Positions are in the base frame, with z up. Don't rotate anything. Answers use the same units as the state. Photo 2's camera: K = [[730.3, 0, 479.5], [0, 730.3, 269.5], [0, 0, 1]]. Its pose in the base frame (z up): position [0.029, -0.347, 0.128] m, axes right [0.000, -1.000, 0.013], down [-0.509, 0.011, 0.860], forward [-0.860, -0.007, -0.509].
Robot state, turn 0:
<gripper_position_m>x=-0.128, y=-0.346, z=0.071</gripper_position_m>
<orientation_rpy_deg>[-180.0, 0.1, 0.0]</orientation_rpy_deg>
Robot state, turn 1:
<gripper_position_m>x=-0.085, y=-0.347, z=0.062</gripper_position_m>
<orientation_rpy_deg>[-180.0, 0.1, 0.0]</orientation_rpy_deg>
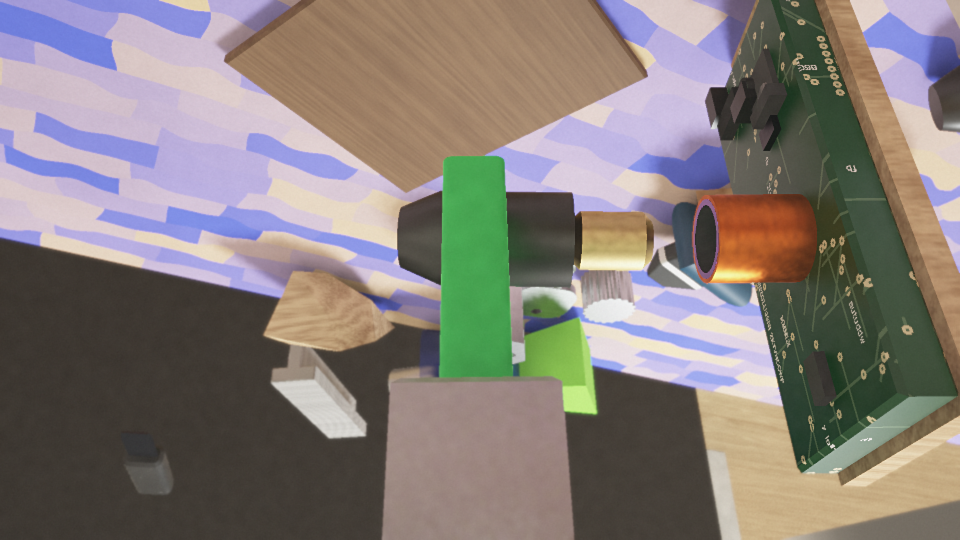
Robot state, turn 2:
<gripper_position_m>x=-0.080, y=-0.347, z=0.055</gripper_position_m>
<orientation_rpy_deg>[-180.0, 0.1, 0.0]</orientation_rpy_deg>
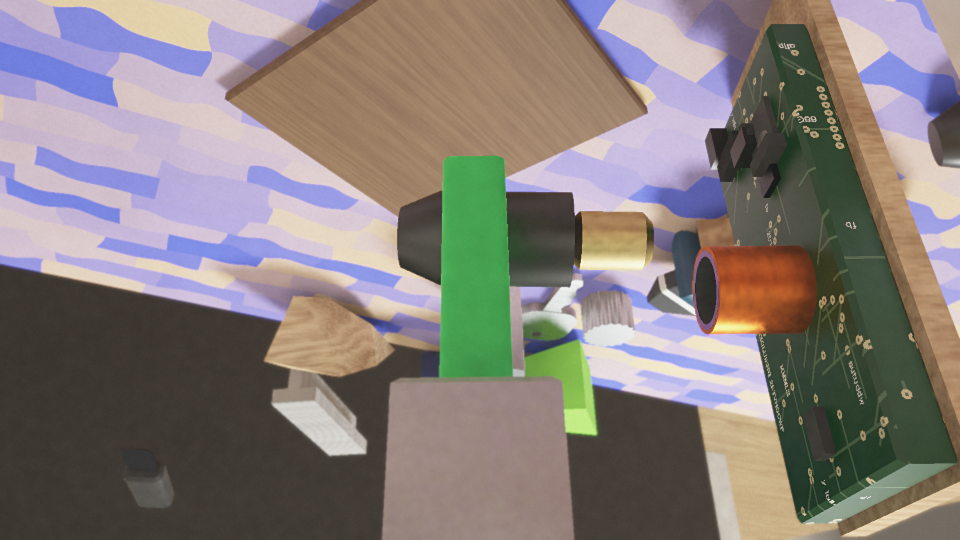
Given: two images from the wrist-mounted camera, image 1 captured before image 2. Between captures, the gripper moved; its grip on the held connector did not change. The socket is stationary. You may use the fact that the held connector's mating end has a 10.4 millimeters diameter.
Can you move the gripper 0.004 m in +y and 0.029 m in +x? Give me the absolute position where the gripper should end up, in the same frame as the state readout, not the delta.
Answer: x=-0.051, y=-0.343, z=0.055
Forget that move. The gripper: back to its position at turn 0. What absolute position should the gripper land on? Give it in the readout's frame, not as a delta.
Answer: x=-0.128, y=-0.346, z=0.071
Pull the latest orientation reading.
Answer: [-180.0, 0.1, 0.0]
